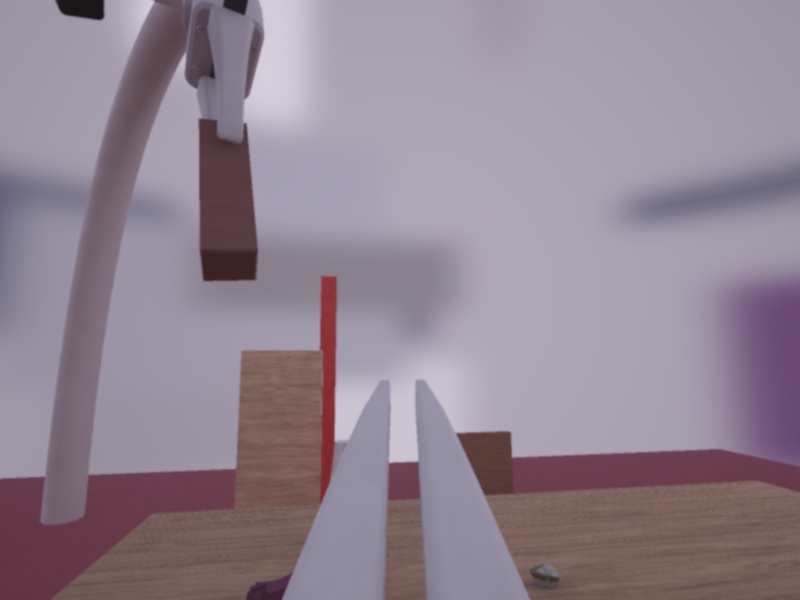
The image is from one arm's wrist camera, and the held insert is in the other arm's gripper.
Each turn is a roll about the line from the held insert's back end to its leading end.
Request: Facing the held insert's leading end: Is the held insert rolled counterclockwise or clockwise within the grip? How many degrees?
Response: Counterclockwise, 11°

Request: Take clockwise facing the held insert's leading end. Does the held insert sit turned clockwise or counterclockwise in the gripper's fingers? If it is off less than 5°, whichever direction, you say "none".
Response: Counterclockwise

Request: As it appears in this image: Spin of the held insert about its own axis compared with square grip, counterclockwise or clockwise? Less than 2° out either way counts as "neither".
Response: Counterclockwise

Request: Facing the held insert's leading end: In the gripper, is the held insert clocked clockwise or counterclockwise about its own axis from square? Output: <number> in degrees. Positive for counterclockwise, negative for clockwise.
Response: 11
